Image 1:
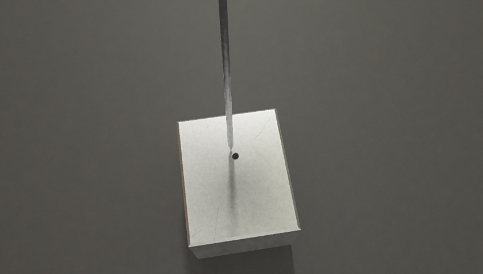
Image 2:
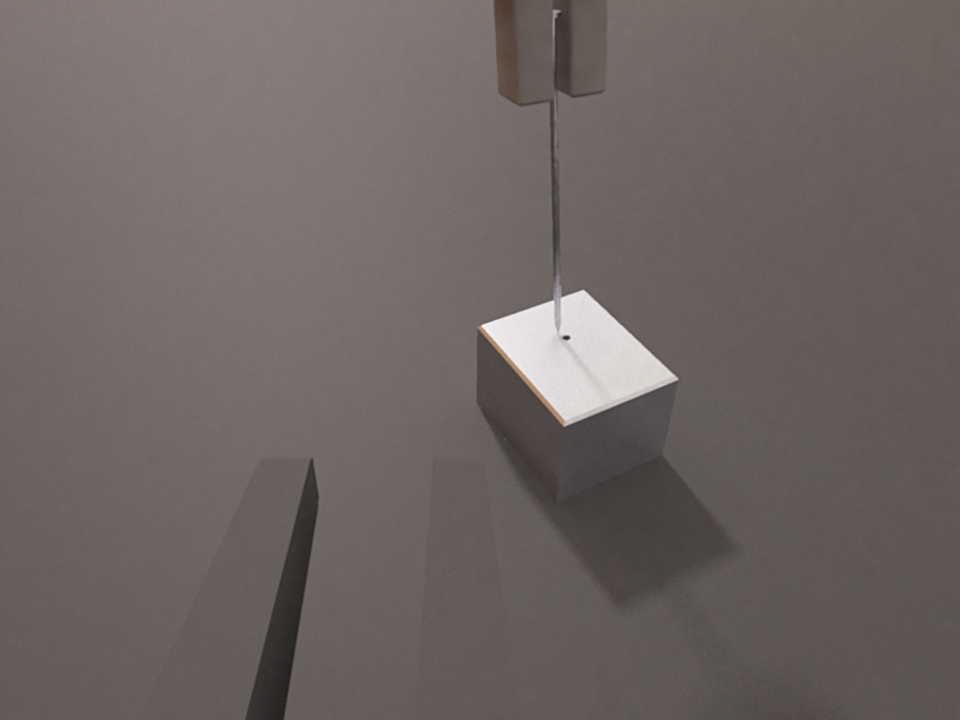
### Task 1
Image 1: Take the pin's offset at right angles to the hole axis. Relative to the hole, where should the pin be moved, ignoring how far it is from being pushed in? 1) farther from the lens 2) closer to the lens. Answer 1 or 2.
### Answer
2

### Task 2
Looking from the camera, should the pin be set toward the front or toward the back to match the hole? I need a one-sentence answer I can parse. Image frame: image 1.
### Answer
It should be set toward the front.

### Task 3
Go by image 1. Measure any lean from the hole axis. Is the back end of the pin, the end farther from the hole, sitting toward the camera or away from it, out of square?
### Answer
Away from it

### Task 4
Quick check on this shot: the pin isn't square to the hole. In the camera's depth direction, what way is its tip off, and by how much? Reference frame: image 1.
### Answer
Toward the camera, 11°

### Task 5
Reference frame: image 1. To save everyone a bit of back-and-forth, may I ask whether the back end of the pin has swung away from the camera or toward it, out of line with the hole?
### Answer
Away

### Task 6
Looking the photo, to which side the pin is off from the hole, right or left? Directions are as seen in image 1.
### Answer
Left
